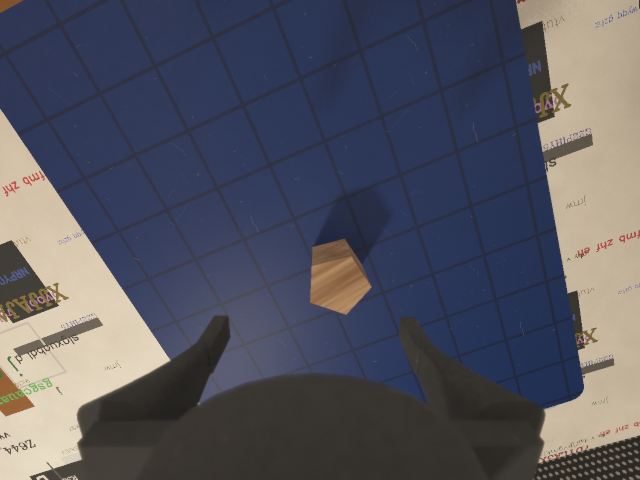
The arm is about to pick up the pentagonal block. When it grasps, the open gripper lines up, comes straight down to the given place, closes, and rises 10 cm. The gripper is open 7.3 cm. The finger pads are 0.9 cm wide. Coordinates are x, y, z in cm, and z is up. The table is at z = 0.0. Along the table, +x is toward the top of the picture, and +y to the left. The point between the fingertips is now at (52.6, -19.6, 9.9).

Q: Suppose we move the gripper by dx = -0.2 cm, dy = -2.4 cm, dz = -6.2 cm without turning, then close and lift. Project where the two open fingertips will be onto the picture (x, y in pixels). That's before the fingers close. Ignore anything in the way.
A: (297, 274) and (408, 274)

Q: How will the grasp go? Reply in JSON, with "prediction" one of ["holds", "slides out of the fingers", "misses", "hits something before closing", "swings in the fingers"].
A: {"prediction": "holds"}

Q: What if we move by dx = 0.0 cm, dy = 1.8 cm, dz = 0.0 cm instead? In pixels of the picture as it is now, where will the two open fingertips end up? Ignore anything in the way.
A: (188, 327) and (358, 327)

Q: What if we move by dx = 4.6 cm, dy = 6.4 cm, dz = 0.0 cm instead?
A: (49, 221) and (243, 223)

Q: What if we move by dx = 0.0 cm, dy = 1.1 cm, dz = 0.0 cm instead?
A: (204, 327) and (374, 327)

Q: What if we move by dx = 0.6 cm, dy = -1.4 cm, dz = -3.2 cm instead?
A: (273, 283) and (409, 284)

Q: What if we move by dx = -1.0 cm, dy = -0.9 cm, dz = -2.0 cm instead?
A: (261, 320) and (403, 321)

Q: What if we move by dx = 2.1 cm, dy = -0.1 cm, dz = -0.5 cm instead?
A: (231, 277) and (403, 278)
